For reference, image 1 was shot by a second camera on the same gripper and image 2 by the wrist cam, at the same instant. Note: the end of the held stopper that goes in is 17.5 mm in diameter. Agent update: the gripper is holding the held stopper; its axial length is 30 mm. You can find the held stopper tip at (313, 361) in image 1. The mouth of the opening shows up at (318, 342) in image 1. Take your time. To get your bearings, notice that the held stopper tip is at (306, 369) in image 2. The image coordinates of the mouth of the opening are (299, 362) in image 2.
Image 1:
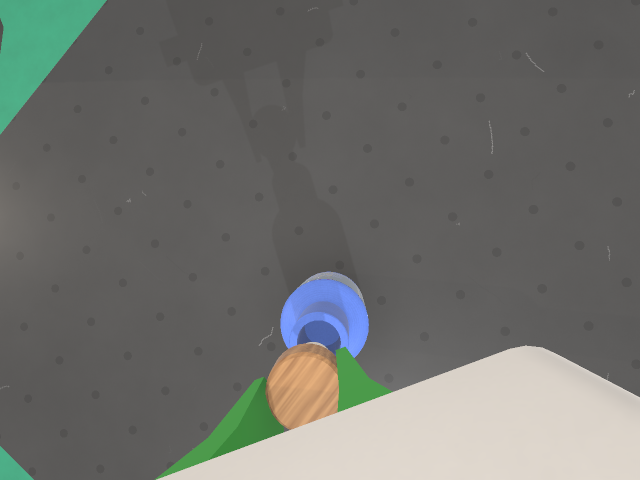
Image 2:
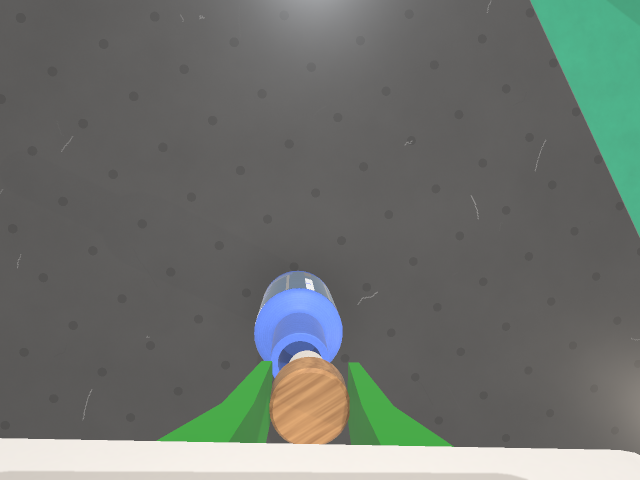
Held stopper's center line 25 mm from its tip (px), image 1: (306, 387)
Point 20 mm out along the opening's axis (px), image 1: (314, 356)
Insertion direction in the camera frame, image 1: [0.09, 0.03, 1.00]
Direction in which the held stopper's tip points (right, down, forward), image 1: [0.08, 0.01, 1.00]
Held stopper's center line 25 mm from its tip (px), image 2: (309, 401)
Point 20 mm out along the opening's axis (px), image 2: (300, 385)
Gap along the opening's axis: 13 mm
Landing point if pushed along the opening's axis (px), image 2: (305, 355)
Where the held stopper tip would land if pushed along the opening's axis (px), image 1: (316, 351)
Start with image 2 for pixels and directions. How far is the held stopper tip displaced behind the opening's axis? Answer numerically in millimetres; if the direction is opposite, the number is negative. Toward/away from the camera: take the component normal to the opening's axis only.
-3
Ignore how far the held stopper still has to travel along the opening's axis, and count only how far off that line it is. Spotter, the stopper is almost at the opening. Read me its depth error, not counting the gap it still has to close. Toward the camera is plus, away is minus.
+3 mm
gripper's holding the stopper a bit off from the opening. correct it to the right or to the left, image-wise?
to the left
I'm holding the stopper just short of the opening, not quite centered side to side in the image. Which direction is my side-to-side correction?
Leftward.
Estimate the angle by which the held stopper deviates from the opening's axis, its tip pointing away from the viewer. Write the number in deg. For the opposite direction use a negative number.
1
